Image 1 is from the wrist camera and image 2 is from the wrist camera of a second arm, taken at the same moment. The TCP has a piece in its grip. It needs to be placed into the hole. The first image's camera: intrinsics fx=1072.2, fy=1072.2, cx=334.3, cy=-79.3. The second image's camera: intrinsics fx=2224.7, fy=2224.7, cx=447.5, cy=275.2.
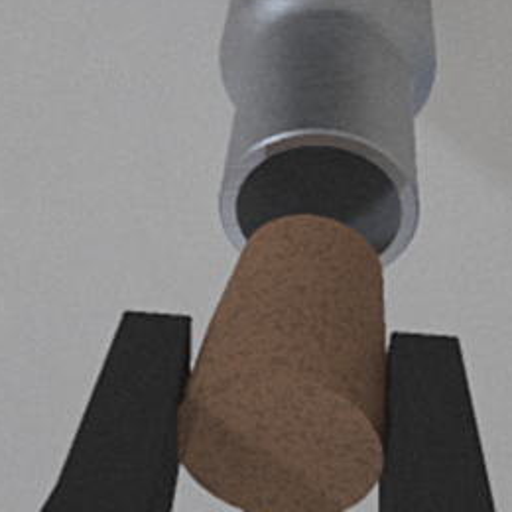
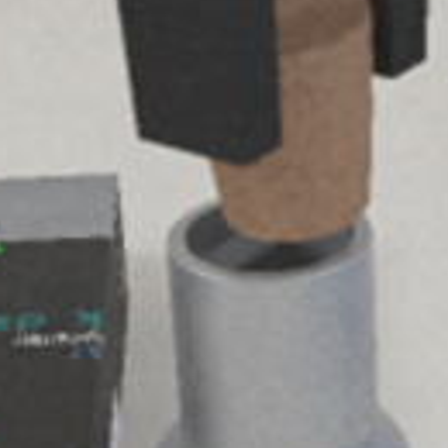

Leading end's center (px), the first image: (311, 271)
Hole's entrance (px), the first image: (318, 212)
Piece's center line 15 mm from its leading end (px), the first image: (292, 368)
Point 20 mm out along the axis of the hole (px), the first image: (311, 337)
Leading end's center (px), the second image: (296, 203)
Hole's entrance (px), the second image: (269, 233)
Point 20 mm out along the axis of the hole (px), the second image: (261, 83)
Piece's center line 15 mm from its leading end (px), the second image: (283, 93)
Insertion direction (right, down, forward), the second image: [0.01, 0.89, 0.46]
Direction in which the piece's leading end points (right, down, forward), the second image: [0.07, 0.84, 0.53]
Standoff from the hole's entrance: 5 mm
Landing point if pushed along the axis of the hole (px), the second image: (298, 243)
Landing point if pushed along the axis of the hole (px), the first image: (313, 240)

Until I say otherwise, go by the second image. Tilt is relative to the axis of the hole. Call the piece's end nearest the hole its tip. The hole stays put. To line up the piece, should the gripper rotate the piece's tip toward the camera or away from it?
Rotate the tip 4° toward the camera.

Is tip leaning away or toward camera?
away

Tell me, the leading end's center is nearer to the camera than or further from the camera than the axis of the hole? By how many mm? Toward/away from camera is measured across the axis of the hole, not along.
Nearer, 3 mm

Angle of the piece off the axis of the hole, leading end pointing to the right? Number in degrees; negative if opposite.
4
